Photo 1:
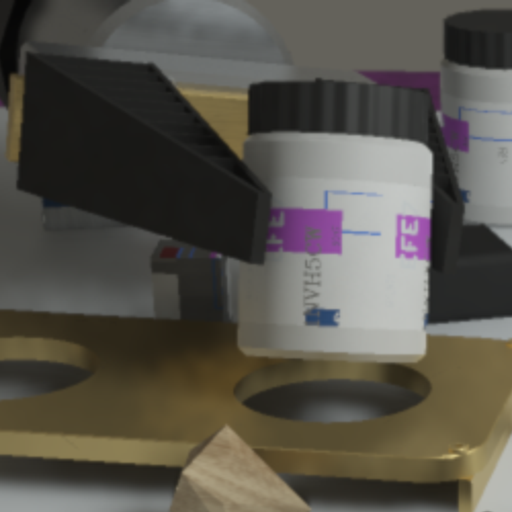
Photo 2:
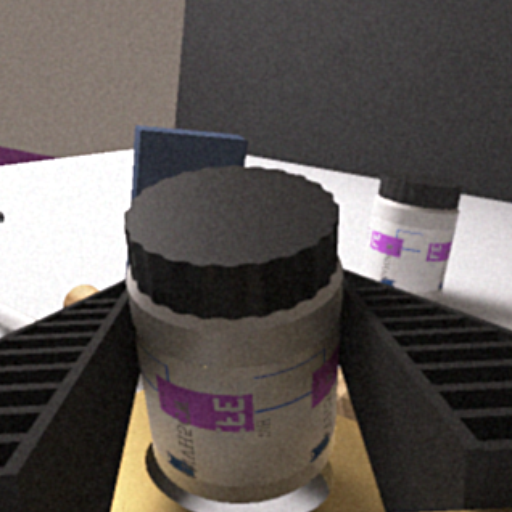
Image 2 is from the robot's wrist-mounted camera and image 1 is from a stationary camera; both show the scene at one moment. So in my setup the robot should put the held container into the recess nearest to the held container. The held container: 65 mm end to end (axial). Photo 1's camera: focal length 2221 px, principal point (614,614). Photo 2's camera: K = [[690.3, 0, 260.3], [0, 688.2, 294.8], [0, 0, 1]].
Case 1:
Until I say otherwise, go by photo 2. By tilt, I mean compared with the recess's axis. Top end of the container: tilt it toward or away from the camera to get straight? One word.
away
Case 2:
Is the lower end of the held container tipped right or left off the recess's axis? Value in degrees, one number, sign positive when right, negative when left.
8
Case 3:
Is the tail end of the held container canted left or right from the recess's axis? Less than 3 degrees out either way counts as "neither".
left
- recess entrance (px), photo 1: (333,388)
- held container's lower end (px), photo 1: (331,358)
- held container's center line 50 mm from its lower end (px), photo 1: (337,154)
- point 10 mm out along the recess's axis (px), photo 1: (331,350)
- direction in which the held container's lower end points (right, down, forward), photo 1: [-0.05, 0.99, 0.13]
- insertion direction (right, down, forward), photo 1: [-0.02, 0.90, 0.43]
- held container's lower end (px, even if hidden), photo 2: (244,436)
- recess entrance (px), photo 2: (240,462)
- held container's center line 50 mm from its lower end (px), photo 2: (235,272)
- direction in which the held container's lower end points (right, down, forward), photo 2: [0.03, 0.83, 0.56]
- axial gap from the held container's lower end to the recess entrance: 0.0079 m
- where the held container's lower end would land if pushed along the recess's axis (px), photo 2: (240,462)
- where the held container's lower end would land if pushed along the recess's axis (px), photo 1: (332,388)
